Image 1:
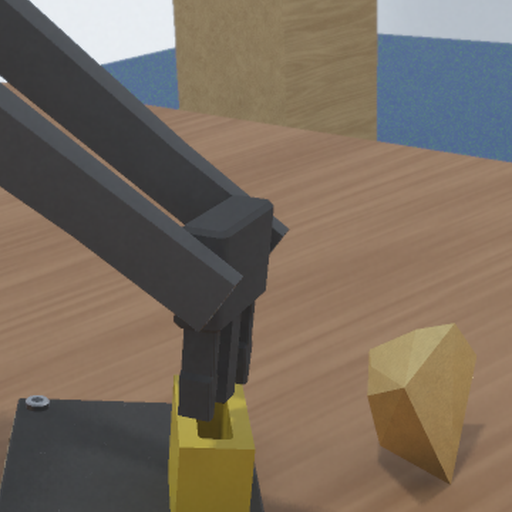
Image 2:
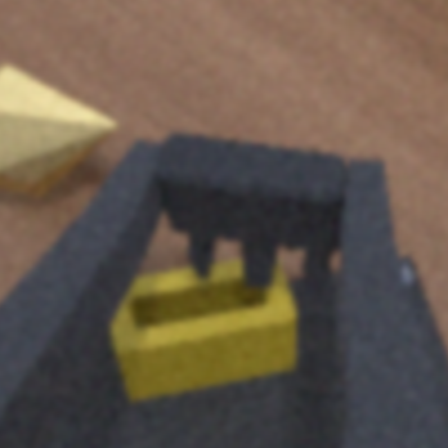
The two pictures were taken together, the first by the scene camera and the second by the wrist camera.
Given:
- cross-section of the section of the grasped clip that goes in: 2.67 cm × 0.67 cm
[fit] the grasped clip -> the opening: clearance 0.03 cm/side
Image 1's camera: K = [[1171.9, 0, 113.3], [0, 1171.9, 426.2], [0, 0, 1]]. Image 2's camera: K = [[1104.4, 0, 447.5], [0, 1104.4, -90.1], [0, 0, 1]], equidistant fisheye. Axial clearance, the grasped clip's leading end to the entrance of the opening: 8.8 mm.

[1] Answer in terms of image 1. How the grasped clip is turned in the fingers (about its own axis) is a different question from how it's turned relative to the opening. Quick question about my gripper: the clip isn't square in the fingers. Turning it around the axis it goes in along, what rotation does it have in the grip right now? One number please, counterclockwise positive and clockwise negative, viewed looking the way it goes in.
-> -4°
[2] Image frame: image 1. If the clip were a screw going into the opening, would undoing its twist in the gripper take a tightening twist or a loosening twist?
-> It would take a loosening twist of 4 degrees.
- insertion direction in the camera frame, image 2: [-0.14, 0.73, 0.67]
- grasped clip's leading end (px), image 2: (261, 273)
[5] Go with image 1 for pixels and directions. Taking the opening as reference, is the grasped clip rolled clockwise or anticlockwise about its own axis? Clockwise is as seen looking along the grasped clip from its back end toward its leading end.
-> clockwise
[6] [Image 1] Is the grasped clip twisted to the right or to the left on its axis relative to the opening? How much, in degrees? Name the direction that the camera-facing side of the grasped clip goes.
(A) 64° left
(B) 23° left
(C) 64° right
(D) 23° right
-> B
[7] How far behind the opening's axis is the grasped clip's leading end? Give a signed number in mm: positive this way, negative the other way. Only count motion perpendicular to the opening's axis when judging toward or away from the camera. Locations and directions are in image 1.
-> -12.4
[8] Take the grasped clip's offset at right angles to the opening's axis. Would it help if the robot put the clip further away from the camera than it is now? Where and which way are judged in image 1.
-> Yes
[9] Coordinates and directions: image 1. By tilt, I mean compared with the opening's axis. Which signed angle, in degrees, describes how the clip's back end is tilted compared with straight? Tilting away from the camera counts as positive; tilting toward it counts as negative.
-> +3°
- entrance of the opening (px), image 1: (212, 409)
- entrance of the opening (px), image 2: (198, 301)
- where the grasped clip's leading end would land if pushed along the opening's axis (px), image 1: (211, 436)
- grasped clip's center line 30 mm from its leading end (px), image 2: (253, 189)
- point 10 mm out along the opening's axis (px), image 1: (215, 367)
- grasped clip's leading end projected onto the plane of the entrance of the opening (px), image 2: (261, 293)
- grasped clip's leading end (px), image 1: (214, 397)
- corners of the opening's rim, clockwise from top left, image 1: (192, 382), (224, 383), (233, 439), (198, 438)
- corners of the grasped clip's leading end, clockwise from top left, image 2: (202, 249), (327, 266), (322, 297), (195, 279)
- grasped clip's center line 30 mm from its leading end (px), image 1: (225, 253)
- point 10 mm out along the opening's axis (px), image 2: (196, 278)
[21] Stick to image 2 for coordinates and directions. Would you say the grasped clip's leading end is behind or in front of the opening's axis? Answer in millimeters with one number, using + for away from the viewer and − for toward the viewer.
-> 1.3
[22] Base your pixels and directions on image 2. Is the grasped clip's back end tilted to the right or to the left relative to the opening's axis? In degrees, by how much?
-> left, 3°
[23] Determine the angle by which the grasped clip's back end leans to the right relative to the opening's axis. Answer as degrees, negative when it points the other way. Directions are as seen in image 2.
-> -3
